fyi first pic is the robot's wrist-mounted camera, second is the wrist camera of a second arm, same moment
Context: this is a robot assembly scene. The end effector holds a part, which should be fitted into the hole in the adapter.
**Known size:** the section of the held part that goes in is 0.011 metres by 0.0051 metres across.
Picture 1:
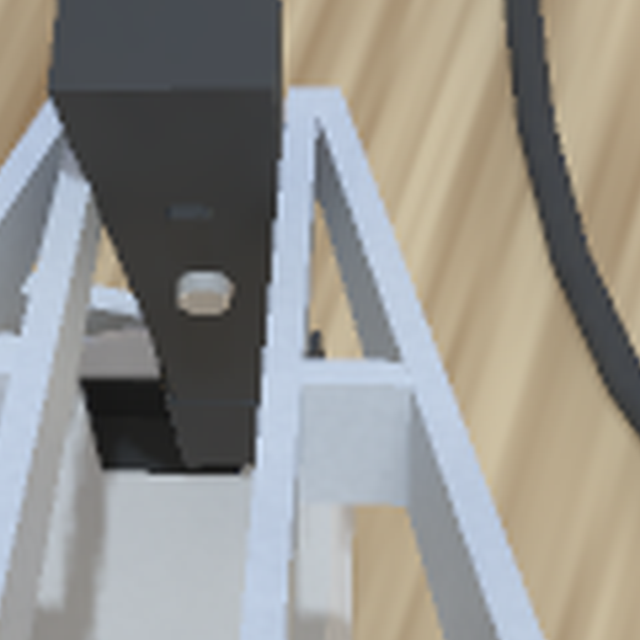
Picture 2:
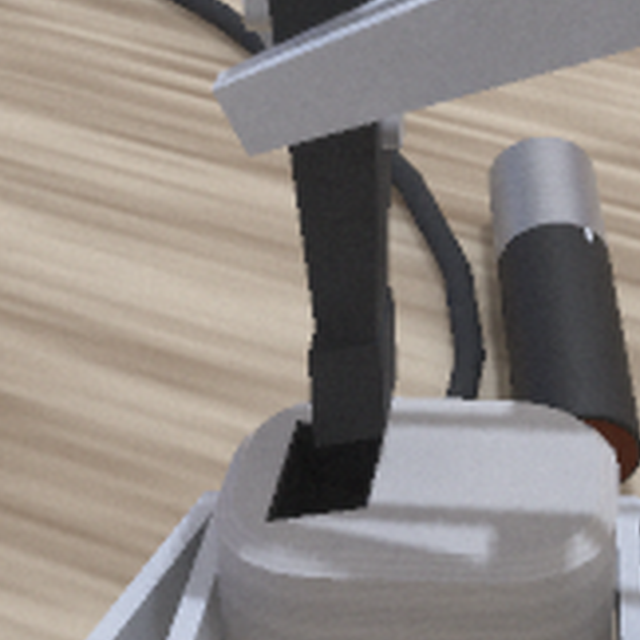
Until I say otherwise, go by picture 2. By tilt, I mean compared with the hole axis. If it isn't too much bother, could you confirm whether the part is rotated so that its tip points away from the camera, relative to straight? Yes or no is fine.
Yes
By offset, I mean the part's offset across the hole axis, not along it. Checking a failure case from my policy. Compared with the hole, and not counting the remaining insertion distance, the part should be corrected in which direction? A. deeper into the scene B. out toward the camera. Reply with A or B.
B
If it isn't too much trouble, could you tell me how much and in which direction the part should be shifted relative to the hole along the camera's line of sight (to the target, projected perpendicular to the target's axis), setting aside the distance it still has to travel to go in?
4.6 mm toward the camera
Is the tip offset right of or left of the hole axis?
Right
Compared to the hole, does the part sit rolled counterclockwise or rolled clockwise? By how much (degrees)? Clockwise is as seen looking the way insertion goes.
0°
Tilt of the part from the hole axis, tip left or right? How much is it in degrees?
Right, 1°
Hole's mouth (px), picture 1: (174, 424)
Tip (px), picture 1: (245, 430)
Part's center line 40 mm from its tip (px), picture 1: (176, 85)
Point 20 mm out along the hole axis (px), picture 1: (154, 271)
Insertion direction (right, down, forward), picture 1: [0.02, 0.67, 0.74]
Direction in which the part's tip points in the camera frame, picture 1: [0.07, 0.67, 0.74]
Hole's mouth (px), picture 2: (328, 470)
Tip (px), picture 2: (358, 407)
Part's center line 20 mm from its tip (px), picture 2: (344, 175)
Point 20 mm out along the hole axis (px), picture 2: (315, 231)
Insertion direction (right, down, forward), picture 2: [0.00, 0.89, 0.46]
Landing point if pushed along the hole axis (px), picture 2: (359, 435)
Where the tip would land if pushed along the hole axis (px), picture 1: (247, 448)
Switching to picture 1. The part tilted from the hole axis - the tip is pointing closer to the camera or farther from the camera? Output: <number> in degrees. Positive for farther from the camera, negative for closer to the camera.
-1
